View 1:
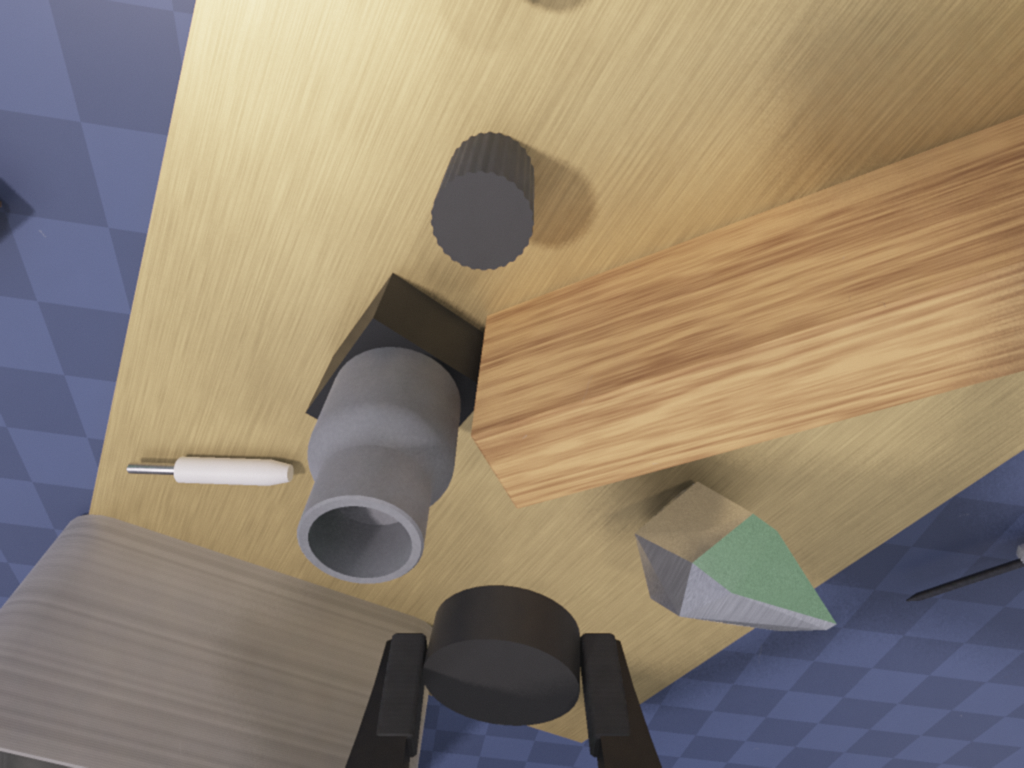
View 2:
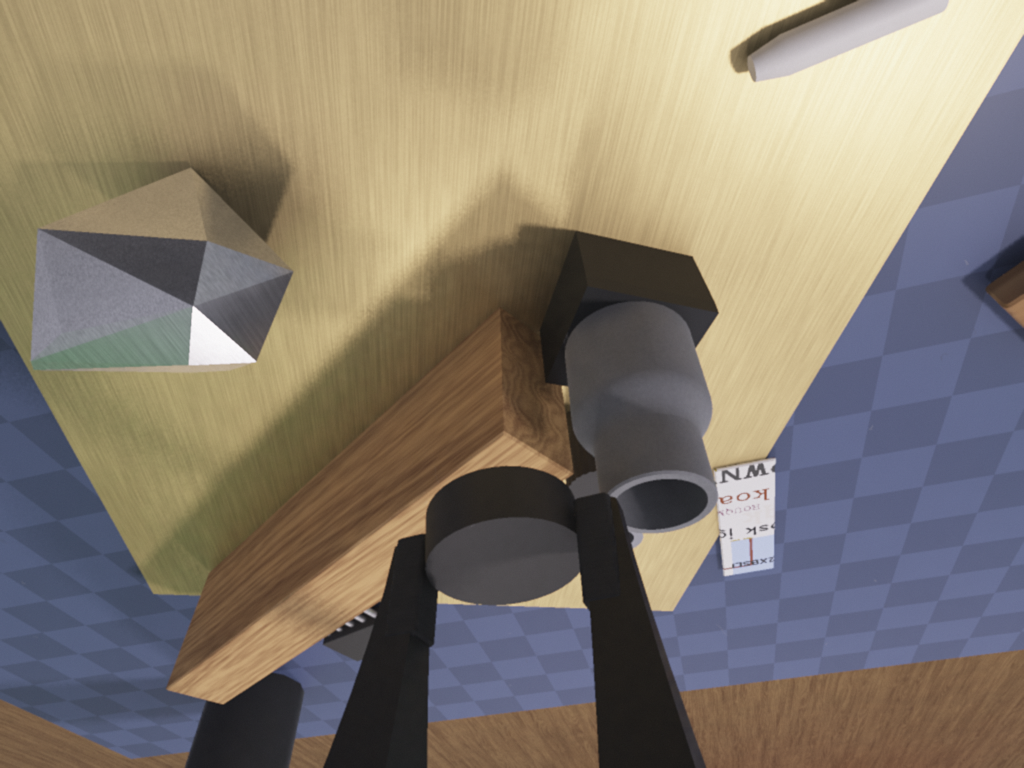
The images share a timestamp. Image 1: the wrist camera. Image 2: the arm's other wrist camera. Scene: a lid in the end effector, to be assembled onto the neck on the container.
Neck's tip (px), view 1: x=360, y=543
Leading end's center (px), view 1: x=506, y=630
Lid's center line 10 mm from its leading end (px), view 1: x=500, y=678
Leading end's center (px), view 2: x=501, y=513
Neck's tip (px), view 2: x=659, y=505
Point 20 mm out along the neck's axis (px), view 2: x=678, y=598
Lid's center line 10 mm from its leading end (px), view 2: x=506, y=558
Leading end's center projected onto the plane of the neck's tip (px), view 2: x=501, y=489
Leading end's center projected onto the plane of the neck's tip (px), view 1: x=506, y=606
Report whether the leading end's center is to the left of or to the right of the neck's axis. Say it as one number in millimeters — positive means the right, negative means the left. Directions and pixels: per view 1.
30.4
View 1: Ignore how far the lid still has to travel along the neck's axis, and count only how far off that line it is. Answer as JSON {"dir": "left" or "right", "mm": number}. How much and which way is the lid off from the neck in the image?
{"dir": "right", "mm": 30.4}
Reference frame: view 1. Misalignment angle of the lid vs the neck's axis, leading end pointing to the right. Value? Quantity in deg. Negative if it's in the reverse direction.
6
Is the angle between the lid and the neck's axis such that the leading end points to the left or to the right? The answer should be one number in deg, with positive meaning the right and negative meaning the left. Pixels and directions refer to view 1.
6
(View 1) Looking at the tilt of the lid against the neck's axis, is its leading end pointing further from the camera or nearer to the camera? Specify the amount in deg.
Nearer, 3°
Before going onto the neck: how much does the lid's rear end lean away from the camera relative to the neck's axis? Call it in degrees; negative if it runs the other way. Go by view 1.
3
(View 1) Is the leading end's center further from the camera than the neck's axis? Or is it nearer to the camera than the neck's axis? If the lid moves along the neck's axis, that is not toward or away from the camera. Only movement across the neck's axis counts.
Further
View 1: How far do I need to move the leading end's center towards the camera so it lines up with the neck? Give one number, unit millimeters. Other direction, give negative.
14.9
